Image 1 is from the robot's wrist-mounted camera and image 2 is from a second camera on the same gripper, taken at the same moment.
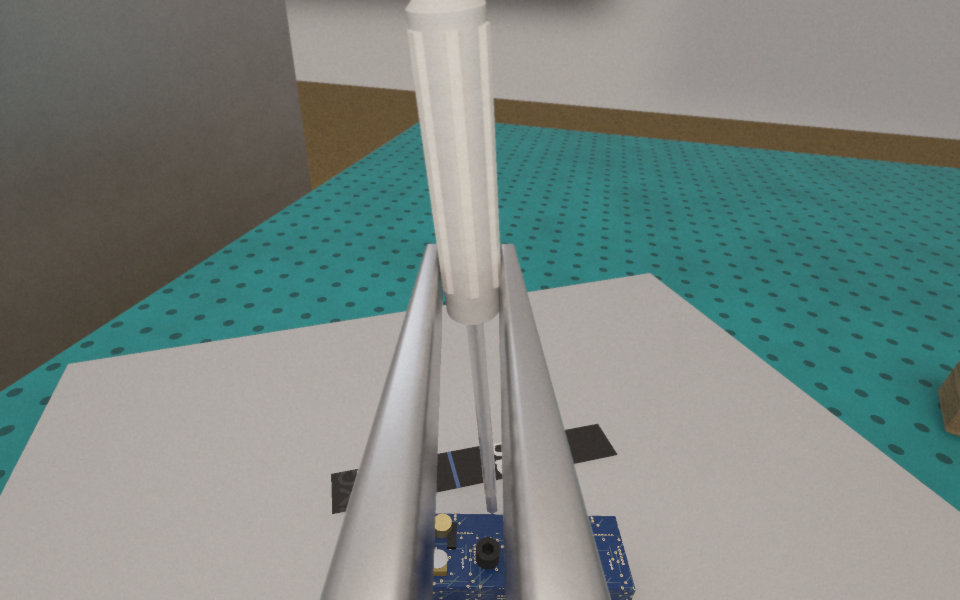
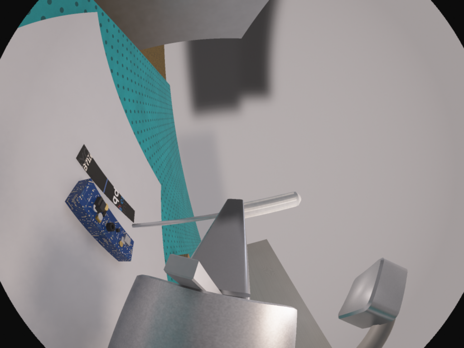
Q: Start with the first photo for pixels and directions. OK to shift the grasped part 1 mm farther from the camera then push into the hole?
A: No. Swing the grasped part's back end 5° right and 8° farther from the camera, pivoting on its leading end. Then make that move, and slide it straight in.
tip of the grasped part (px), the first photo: (492, 508)
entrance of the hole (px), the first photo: (488, 548)
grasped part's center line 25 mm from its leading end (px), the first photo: (487, 463)
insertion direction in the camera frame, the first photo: [-0.04, 0.85, 0.53]
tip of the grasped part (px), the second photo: (132, 225)
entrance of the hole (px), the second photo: (112, 226)
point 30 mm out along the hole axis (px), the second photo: (139, 224)
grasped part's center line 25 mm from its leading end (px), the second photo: (156, 223)
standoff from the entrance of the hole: 23 mm
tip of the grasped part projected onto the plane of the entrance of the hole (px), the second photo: (112, 227)
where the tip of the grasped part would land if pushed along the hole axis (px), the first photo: (488, 550)

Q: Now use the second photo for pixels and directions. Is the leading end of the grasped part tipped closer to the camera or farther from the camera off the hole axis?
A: farther
